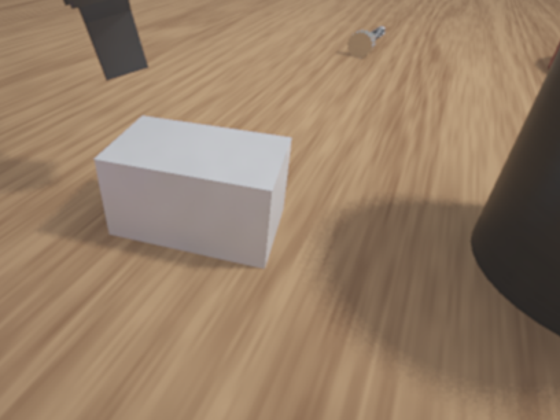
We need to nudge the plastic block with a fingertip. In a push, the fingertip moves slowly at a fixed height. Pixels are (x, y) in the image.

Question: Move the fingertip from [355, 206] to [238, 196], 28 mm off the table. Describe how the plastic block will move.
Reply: It slides, and turns clockwise by about 15° (seen from above).
